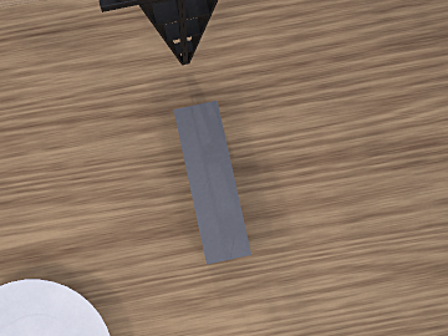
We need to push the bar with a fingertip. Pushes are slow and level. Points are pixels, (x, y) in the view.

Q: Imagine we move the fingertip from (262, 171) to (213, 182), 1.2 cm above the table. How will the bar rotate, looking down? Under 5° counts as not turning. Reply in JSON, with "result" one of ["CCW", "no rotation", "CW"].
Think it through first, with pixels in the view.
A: In the view, it goes mostly left.
The center of mass is at (211, 182).
The push's line passes through the center of mass.
Pushing left, through the center of mass, slides it with almost no turn.
Answer: {"result": "no rotation"}
